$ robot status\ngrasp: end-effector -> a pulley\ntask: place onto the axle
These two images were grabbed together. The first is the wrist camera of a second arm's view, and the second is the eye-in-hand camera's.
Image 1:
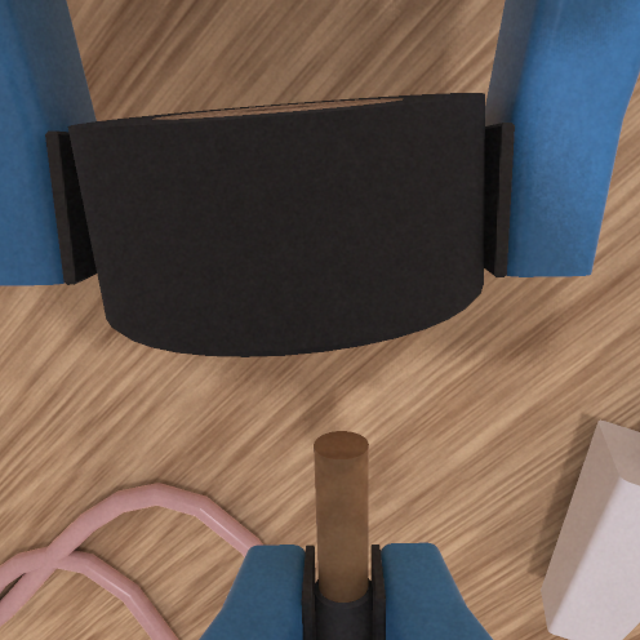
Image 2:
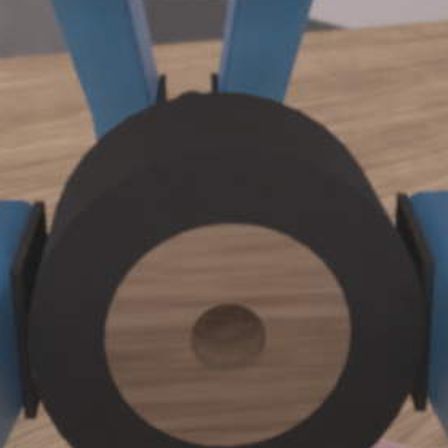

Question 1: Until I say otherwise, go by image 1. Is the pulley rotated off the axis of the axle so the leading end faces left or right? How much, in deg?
Right, 3°
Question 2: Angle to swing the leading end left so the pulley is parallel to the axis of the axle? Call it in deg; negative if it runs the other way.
3
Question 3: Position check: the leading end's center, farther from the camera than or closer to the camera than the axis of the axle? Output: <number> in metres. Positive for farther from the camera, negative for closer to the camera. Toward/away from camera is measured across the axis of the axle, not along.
-0.0023
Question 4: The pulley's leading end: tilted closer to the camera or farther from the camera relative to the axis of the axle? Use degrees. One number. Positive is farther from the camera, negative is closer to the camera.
-4
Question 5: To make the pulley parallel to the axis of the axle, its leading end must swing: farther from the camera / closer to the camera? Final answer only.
Farther
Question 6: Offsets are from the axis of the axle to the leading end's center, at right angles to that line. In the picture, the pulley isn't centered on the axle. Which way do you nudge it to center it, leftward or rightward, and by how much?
Rightward, 5.2 mm
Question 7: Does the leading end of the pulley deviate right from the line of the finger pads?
Yes
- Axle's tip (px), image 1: [341, 444]
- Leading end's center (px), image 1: [296, 294]
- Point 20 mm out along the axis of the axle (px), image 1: [339, 308]
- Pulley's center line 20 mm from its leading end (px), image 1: [279, 120]
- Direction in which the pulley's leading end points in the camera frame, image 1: [0.07, 0.92, 0.38]
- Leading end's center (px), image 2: [216, 248]
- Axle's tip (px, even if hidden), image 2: [184, 206]
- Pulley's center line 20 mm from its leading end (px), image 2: [227, 332]
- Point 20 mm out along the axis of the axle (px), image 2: [179, 258]
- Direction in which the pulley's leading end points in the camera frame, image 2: [-0.05, -0.20, 0.98]
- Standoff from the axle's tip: 0.0228 m
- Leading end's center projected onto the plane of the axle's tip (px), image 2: [216, 190]
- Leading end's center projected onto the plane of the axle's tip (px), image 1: [303, 454]
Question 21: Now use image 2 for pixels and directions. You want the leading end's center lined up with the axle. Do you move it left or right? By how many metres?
Left, 0.0050 m
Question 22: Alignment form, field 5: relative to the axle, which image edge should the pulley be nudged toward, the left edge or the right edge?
Left edge
